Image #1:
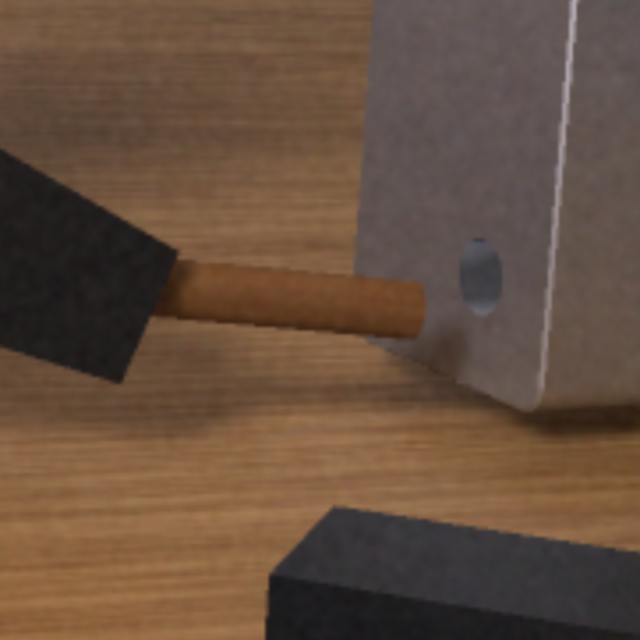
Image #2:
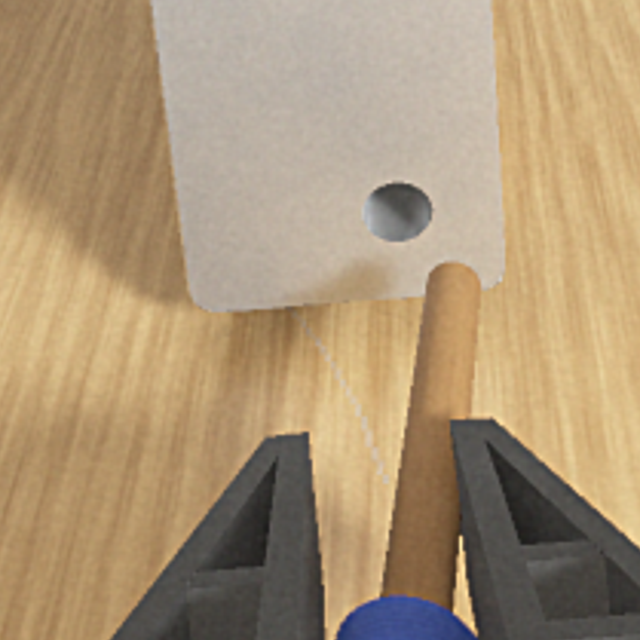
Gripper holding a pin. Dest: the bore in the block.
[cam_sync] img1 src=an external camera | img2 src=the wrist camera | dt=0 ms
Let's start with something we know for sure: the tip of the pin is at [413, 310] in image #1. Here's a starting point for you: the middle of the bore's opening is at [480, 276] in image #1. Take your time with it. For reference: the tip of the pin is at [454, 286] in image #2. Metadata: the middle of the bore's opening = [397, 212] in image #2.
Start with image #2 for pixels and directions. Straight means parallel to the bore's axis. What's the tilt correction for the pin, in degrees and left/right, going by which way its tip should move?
10° left
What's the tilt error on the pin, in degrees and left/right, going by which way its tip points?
10° right
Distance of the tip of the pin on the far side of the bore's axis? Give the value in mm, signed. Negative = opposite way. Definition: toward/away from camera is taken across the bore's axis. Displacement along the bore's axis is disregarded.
2
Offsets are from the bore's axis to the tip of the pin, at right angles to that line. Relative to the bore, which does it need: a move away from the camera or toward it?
toward
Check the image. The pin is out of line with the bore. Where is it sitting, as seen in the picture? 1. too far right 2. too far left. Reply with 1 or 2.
1
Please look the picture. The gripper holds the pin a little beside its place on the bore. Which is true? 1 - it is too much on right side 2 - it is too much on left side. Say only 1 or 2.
1
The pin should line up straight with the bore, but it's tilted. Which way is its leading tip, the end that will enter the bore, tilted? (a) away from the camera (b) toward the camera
a
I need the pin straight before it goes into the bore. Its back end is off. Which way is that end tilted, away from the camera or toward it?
Toward the camera.
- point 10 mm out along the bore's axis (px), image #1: [378, 281]
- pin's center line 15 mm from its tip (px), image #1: [240, 294]
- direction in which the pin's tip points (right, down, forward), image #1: [0.97, 0.10, 0.24]
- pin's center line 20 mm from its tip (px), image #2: [435, 440]
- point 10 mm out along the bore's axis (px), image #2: [407, 282]
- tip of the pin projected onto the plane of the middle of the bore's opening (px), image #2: [442, 223]
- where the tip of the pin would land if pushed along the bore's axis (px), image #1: [506, 305]
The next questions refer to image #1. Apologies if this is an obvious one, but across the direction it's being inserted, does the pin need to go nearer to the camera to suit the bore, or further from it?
further
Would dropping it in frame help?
No
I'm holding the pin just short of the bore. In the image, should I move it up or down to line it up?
up
